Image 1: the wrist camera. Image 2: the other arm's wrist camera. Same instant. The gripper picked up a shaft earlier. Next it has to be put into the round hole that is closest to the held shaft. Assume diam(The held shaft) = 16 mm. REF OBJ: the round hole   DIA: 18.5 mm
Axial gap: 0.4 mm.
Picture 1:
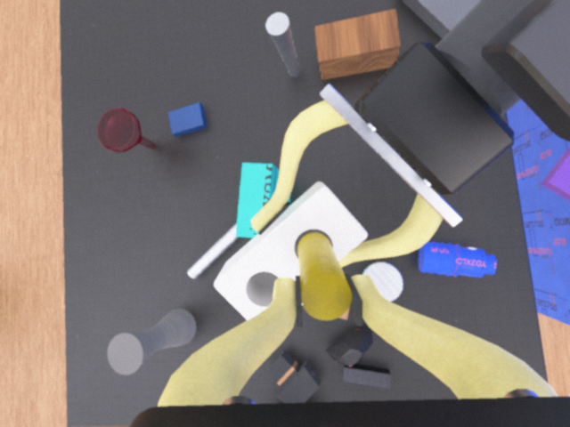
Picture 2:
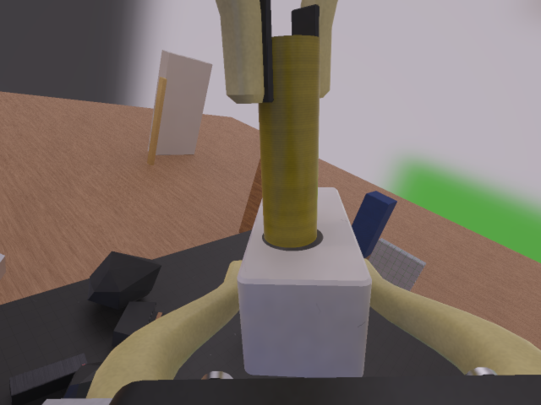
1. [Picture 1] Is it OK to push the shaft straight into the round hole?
Yes. It's lined up and straight, so slide it straight in.
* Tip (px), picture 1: (314, 249)
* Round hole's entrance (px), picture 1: (313, 247)
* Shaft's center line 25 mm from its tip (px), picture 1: (319, 267)
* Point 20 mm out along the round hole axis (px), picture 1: (316, 261)
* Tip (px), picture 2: (290, 235)
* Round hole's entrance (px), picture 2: (292, 236)
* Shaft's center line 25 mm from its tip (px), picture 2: (289, 153)
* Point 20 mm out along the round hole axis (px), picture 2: (291, 172)
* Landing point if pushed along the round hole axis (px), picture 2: (290, 236)
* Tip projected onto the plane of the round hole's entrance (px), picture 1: (314, 248)
